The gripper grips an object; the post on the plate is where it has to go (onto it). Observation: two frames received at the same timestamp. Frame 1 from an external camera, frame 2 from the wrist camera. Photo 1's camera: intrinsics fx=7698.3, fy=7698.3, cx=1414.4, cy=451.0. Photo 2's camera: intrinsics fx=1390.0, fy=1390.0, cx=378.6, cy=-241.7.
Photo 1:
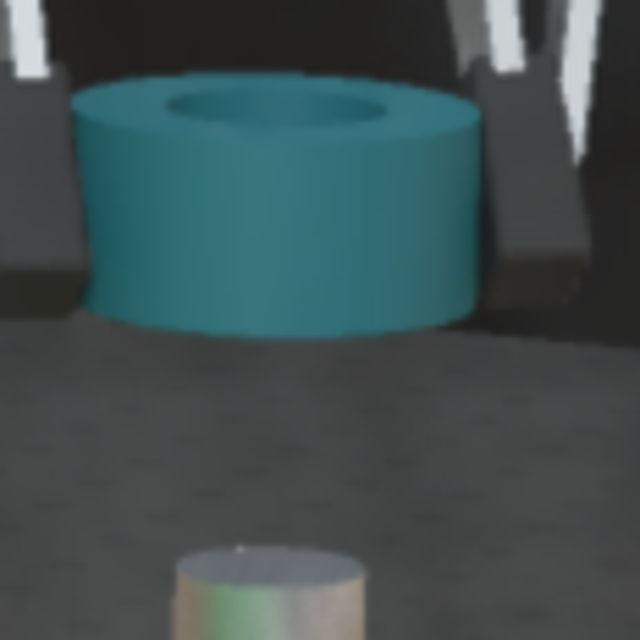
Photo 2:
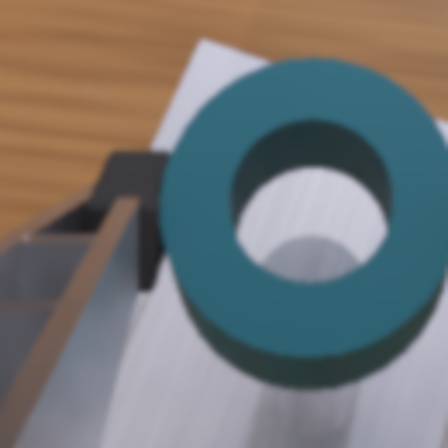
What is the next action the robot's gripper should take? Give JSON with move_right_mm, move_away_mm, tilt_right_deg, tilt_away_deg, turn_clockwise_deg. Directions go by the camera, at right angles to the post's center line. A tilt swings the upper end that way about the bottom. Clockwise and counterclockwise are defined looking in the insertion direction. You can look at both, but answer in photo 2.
{"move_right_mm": -0.3, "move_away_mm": 0.2, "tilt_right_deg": 0, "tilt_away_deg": 0, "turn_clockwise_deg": 0}
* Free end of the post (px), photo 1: (270, 567)
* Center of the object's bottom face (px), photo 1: (271, 300)
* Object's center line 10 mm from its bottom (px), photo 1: (274, 164)
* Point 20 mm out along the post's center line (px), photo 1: (276, 298)
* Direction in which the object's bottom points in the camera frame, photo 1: [-0.05, 0.98, 0.20]
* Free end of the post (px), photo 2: (310, 293)
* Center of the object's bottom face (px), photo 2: (312, 242)
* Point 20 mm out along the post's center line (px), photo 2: (309, 240)
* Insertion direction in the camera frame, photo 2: [-0.03, 0.59, 0.81]
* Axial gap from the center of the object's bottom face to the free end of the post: 20 mm
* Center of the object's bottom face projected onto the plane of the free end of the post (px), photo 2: (313, 295)
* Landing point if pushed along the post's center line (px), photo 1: (265, 567)
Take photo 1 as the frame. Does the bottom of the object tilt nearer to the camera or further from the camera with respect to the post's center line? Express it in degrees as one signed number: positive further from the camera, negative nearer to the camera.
0
